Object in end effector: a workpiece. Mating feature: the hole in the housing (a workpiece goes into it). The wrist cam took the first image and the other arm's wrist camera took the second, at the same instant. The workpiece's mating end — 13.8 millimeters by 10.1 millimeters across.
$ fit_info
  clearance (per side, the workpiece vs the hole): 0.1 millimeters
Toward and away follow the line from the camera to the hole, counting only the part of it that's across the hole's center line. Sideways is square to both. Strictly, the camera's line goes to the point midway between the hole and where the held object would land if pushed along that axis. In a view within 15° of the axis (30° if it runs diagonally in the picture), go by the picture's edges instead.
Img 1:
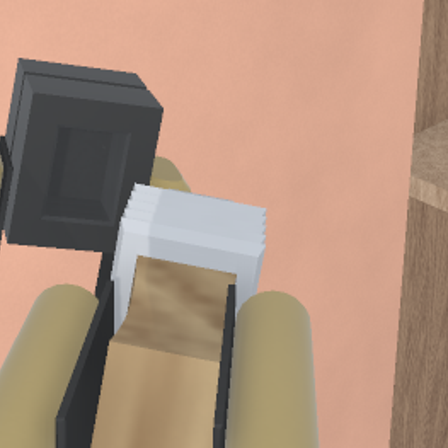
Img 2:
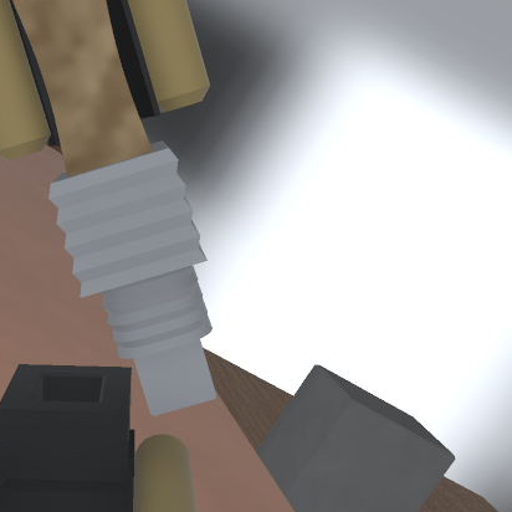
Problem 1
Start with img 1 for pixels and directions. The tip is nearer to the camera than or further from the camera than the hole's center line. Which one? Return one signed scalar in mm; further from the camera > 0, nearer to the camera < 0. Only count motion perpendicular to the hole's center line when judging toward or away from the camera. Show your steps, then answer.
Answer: Img 1: tip at (194, 235), hole at (85, 176)
Img 2: tip at (181, 393), hole at (69, 386)
Let g be the gap along the axis, d the offset away from img 1's camera, and s the offset to the right in img 1
s ≈ 9.9 mm
In img 1 it looks 15.5 mm out along the axis: 0.36 g + 0.93 d - 0.07 s = 15.5
In img 2 it looks -1.0 mm out along the axis: 0.95 g - 0.26 d + 0.17 s = -1.0
Solving: g = 1.8 mm, d = 16.7 mm
So: 16.7
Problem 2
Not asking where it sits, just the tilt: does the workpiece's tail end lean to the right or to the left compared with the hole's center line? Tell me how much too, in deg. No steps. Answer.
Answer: 14 deg left
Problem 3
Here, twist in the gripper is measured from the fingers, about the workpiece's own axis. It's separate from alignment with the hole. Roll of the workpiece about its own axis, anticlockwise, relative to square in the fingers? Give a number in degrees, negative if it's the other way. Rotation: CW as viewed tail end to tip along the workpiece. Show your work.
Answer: Across its tip, its midline runs from (163, 229) to (224, 241)
Square in the fingers, that would run from (163, 234) to (225, 236)
So it's rolled about 10° clockwise
So: -10
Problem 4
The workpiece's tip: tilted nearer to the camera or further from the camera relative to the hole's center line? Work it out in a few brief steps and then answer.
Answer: Tip at (194, 235)
50 mm back along its center line: (164, 382)
If it were straight, that would be at (296, 395)
The difference has a component of 67.9 px nearer to the camera
At about 7.61 px/mm, that's 67.9 / 7.61 = 8.9 mm
Its tail end leans asin(8.9 / 50) = 10° that way, so its tip points further from the camera
So: Further
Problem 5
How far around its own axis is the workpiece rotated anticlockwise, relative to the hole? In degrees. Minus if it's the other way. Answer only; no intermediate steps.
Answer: 1
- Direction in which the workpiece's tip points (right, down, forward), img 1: [0.07, -0.17, 0.98]
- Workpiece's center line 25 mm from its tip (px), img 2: (135, 240)
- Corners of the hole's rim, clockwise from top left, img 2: (42, 372), (102, 374), (98, 401), (32, 399)
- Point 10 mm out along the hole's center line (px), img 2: (69, 327)
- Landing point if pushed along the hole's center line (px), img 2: (181, 403)
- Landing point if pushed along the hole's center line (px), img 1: (191, 231)
